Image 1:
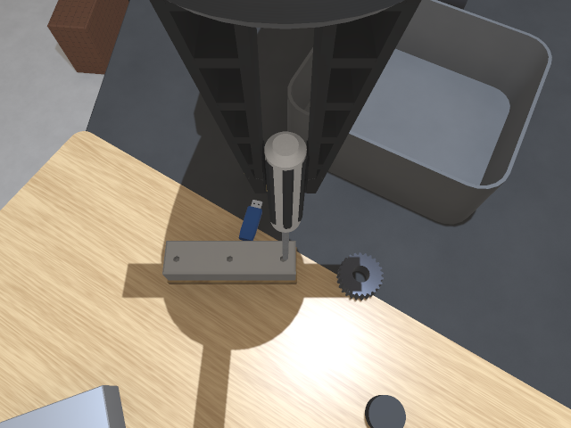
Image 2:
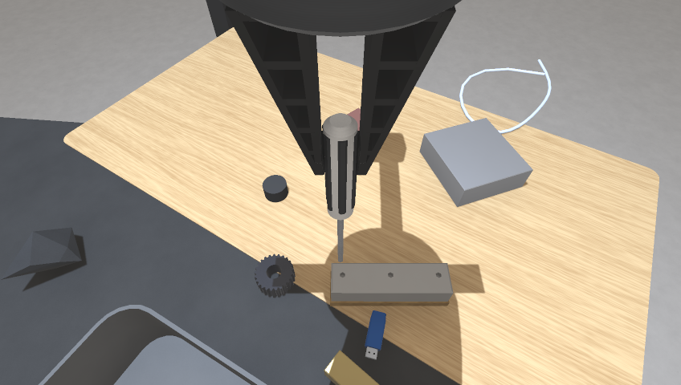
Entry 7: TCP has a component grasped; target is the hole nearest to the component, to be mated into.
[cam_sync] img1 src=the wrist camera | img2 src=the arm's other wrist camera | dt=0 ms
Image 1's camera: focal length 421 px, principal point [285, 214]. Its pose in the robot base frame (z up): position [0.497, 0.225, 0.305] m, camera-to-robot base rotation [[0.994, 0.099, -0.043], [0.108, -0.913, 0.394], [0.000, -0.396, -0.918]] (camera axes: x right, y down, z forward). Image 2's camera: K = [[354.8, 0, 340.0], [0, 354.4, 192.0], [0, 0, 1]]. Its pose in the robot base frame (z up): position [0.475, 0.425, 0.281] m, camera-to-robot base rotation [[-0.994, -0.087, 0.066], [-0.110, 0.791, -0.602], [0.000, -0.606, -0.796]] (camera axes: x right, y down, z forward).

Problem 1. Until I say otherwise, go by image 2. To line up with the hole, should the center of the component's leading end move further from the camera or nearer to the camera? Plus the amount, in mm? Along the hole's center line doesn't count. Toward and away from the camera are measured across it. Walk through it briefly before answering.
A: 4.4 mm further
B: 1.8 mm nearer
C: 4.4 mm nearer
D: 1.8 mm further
Image 2: tip at [340, 260], hole at [342, 274]
Image 1: tip at [285, 257], hole at [283, 258]
Let g be the gap along the axis, d the offset away from image 2's camera, and s the offset to the right in image 2
s ≈ -1.7 mm
In image 2 it looks 10.5 mm out along the axis: 0.41 g + 0.91 d + 0.01 s = 10.5
In image 1 it looks 0.6 mm out along the axis: 0.3 g - 0.95 d + 0.02 s = 0.6
Solving: g = 16.0 mm, d = 4.4 mm
Final answer: C
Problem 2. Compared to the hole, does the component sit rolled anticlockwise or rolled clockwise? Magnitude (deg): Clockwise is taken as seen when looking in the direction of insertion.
Can't tell exactly from this view: probably between 37 deg clockwise and 6 deg anticlockwise. A closer look or another angle would help.
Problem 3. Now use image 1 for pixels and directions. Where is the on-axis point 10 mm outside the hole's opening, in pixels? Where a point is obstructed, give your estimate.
[283, 254]
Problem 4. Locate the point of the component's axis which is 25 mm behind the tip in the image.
[285, 245]
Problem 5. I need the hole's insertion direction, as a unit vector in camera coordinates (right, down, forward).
[0.00, 0.40, 0.92]
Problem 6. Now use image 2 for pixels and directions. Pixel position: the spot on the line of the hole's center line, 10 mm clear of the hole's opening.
[342, 269]
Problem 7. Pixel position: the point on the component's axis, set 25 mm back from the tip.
[340, 243]
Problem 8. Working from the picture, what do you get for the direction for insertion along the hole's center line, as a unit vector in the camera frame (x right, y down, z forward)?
[0.00, 0.61, 0.80]
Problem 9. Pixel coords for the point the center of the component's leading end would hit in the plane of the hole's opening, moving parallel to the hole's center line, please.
[340, 269]
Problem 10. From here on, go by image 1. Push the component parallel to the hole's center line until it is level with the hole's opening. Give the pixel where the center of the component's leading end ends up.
[285, 264]
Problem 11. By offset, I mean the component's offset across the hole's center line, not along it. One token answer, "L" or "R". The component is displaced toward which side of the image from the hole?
R
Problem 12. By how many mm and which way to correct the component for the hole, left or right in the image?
1.6 mm left
